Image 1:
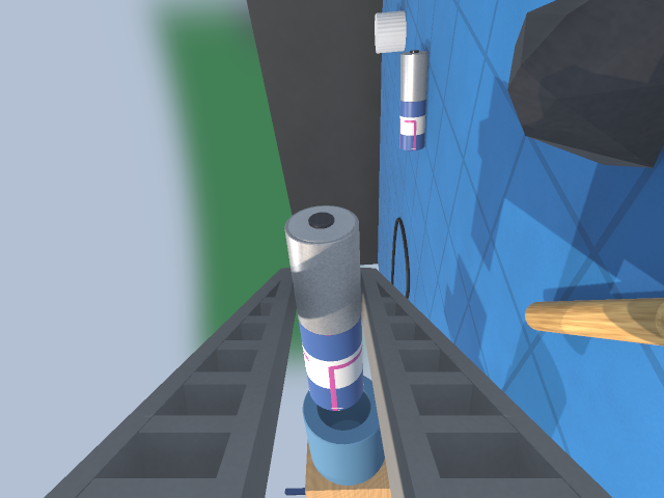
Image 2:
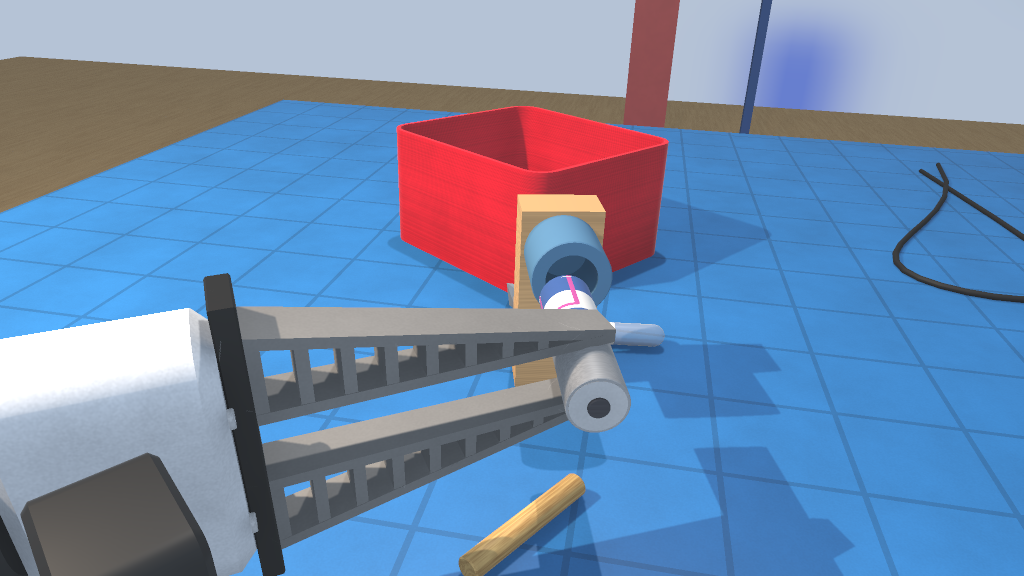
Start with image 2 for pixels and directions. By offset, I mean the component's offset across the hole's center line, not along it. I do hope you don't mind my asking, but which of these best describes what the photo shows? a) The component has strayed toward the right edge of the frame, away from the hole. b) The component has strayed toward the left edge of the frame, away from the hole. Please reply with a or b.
b
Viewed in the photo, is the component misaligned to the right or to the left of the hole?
Left
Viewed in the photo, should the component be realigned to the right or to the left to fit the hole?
Right
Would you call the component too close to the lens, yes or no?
Yes
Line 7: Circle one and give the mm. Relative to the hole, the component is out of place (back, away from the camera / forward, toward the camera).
Forward, toward the camera, 3 mm
